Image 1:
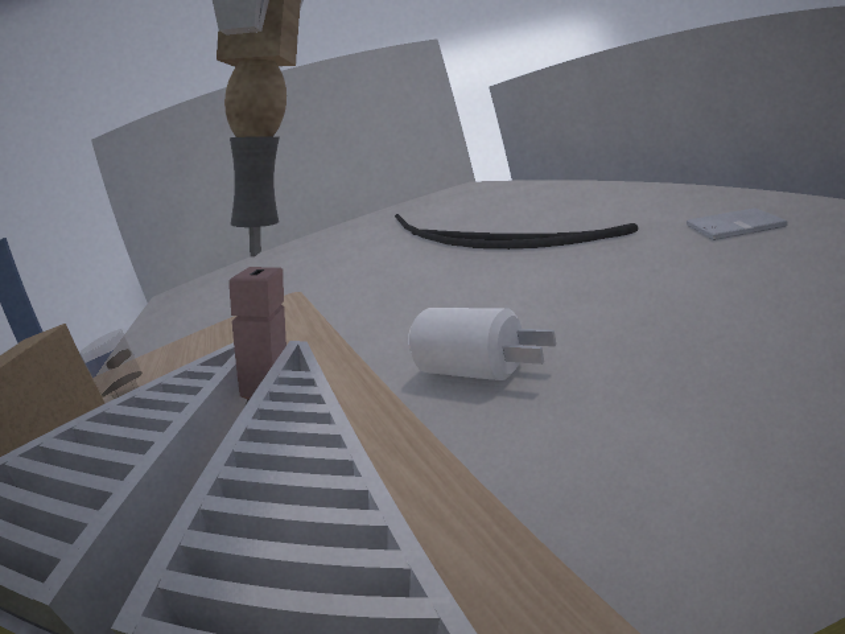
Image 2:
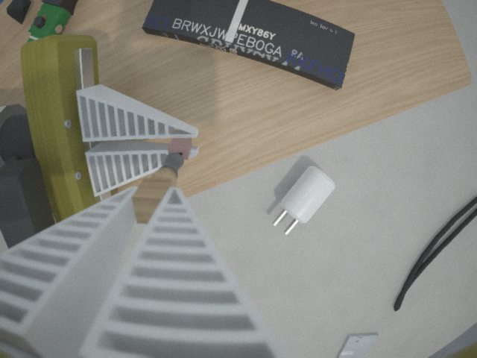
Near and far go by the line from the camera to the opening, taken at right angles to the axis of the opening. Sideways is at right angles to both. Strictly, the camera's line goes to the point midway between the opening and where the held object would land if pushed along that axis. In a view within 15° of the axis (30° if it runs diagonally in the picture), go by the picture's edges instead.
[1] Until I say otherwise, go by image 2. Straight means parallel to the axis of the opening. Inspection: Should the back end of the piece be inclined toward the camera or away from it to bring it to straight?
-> The back end should be inclined 3° toward the camera.
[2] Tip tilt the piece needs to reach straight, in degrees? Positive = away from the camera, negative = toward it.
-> +3°
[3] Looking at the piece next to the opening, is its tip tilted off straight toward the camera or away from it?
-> Its tip is tilted off toward the camera.
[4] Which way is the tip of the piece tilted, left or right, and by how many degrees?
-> Right, 3 degrees
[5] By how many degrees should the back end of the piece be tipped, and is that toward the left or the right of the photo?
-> 3°, toward the right.
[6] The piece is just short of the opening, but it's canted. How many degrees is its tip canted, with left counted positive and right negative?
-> -3°
